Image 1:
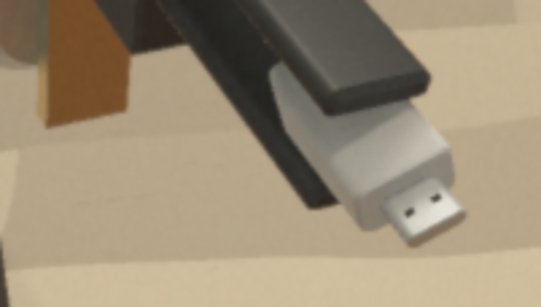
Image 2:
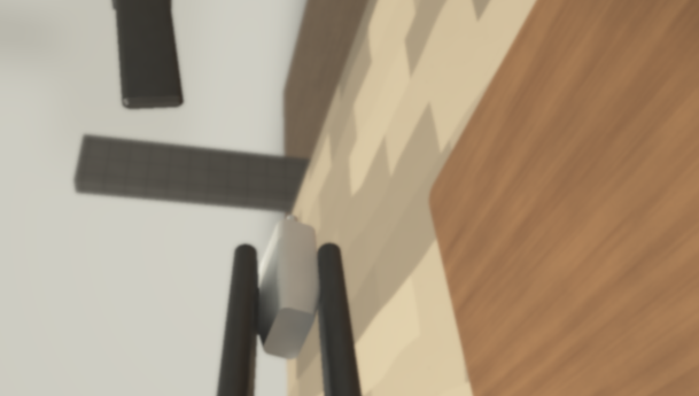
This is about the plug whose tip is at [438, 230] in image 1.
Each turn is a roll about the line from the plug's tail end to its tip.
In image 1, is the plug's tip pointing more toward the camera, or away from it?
toward

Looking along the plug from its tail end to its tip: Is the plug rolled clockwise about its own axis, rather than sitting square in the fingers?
yes

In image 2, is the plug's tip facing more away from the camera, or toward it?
away
